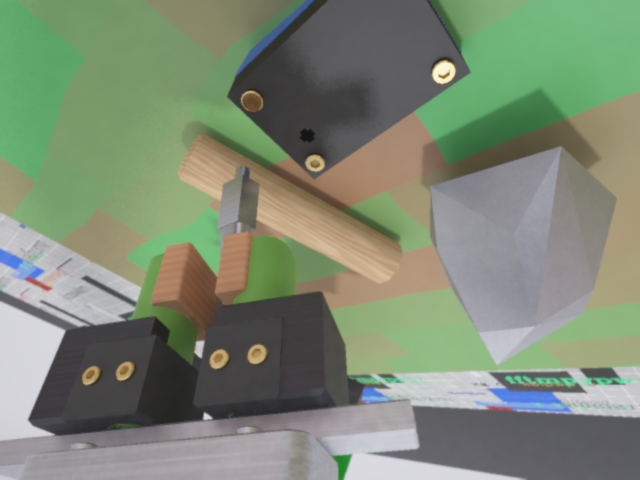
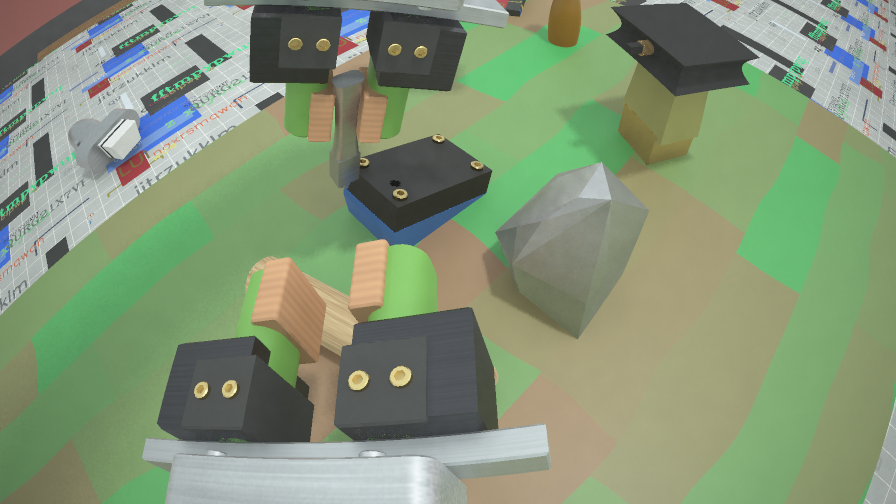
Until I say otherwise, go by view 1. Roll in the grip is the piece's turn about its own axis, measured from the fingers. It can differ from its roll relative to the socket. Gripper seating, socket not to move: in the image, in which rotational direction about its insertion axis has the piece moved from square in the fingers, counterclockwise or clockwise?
Counterclockwise
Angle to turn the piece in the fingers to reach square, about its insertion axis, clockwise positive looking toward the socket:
+26°
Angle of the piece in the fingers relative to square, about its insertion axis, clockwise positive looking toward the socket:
-26°
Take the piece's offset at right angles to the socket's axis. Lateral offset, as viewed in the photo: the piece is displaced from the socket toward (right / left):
Left
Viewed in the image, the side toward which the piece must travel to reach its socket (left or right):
Right
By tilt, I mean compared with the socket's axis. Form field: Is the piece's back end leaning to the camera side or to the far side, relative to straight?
The back end leans 19° to the far side.
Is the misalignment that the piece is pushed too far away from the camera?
Yes
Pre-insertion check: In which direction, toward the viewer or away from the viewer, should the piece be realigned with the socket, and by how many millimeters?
Toward the viewer, 15.8 mm
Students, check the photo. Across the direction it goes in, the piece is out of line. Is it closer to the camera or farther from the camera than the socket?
Farther
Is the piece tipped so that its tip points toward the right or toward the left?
Its tip points toward the left.
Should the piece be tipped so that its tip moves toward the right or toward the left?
Its tip should move toward the right.
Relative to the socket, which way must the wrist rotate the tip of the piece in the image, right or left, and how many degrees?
Right, 7 degrees
